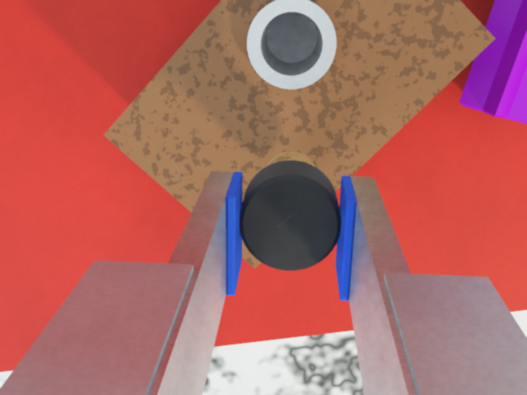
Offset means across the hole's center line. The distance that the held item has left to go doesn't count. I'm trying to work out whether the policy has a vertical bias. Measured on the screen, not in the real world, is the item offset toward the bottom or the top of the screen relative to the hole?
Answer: Bottom
